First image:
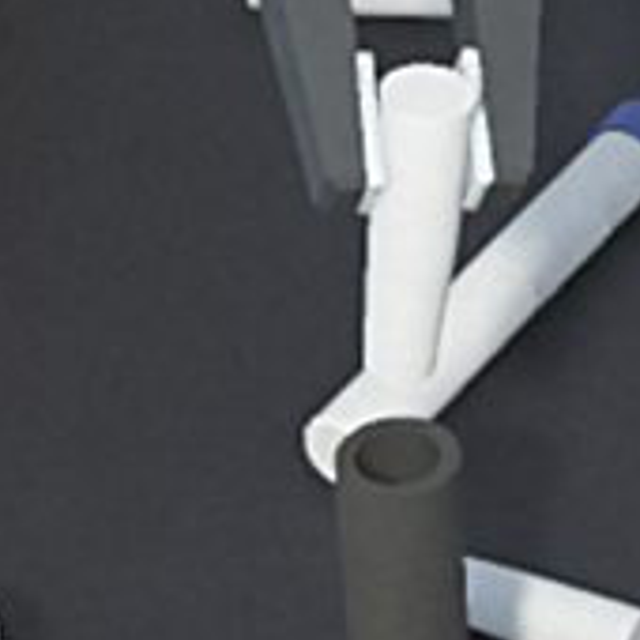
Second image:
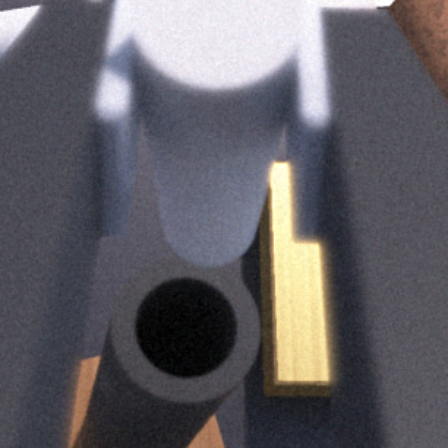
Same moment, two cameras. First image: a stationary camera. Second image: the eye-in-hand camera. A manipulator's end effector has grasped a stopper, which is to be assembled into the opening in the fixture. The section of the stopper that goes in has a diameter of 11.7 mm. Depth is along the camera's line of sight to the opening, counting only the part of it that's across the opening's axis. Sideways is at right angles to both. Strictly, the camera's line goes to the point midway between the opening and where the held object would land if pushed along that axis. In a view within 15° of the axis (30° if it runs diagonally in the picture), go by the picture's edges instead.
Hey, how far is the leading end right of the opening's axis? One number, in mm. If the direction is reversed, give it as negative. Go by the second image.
-2.5
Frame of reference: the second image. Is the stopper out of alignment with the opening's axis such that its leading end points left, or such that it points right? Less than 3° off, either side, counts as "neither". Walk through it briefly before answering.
Leading end at (209, 222)
30 mm back along its center line: (214, 98)
If it were straight, that would be at (260, 104)
The difference has a component of 44.7 px left
At about 12.16 px/mm, that's 44.7 / 12.16 = 3.7 mm
Its rear end leans asin(3.7 / 30) = 7° that way, so its leading end points right
=> right
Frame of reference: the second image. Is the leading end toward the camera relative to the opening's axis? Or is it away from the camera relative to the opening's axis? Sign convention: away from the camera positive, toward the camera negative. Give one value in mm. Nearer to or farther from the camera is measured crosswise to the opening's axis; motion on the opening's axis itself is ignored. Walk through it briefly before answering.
The second image: leading end at (209, 222), opening at (186, 327)
The first image: leading end at (400, 364), opening at (397, 456)
Let g be the gap along the axis, d the offset away from the second image's camera, and s the offset to the right in the second image
s ≈ -2.5 mm
In the second image it looks 10.8 mm out along the axis: 0.27 g + 0.96 d + 0.03 s = 10.8
In the first image it looks 12.5 mm out along the axis: 0.76 g - 0.63 d + 0.16 s = 12.5
Solving: g = 21.4 mm, d = 5.3 mm
=> 5.3
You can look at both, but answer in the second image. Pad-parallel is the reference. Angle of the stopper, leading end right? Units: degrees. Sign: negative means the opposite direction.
0
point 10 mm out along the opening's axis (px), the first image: (393, 402)
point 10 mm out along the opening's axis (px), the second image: (197, 305)
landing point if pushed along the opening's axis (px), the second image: (185, 279)
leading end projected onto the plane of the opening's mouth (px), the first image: (407, 482)
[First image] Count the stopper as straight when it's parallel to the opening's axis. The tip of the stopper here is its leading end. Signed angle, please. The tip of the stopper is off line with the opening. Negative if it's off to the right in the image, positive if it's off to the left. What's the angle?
7°
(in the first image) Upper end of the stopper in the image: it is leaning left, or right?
right
